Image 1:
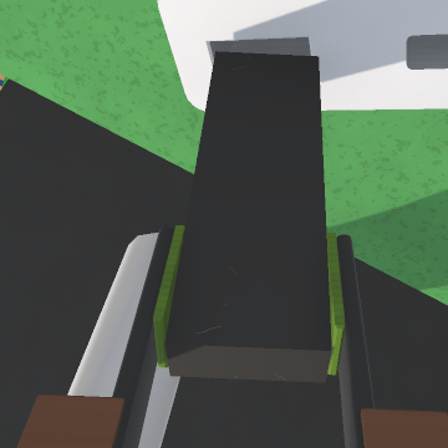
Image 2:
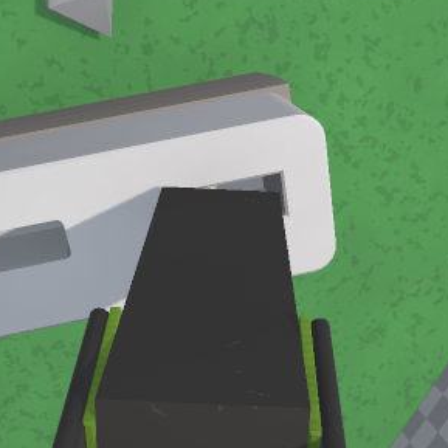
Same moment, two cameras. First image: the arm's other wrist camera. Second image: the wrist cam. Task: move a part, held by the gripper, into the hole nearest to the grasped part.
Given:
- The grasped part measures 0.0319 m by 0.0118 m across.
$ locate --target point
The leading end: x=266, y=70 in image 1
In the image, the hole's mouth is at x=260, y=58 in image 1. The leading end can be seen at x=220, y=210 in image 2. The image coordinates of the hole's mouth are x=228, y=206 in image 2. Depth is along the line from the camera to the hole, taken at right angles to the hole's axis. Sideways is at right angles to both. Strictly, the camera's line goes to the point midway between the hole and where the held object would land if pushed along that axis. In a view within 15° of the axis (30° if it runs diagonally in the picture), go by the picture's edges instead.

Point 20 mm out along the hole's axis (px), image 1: x=246, y=95
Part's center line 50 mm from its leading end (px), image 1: x=260, y=174
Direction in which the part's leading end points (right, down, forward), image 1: [0.03, -0.74, 0.67]
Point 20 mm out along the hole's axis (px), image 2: x=240, y=227
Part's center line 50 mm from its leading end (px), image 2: x=214, y=283
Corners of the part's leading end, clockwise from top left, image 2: x=162, y=186, x=279, y=192, x=276, y=233, x=162, y=227
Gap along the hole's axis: 5.7 mm
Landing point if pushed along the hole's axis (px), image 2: x=217, y=204
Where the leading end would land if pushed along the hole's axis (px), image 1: x=270, y=60

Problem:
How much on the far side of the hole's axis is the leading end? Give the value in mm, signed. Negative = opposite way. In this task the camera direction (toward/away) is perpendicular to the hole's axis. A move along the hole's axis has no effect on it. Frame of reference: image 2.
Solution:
-2.0

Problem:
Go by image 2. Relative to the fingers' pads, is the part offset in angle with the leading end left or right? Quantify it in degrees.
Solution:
0°

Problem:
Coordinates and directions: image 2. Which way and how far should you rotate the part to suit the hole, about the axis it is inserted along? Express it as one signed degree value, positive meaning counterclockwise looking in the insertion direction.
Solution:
+11°

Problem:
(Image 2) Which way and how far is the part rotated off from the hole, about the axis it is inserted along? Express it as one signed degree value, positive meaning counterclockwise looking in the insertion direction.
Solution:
-11°

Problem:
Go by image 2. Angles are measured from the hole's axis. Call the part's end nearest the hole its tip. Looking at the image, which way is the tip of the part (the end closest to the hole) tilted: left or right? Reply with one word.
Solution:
right

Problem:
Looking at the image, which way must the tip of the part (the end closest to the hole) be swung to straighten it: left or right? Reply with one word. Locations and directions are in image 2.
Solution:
left

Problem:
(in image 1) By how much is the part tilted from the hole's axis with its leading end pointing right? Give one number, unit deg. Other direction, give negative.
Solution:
-9

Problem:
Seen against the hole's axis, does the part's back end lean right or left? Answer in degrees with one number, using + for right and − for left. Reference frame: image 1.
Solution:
9

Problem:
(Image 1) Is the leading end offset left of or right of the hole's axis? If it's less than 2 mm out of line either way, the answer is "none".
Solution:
Right

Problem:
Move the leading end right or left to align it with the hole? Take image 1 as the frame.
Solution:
Left

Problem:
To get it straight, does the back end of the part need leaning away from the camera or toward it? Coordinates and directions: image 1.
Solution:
Away from the camera

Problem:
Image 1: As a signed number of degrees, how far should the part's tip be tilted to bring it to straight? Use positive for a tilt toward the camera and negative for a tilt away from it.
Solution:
+5°
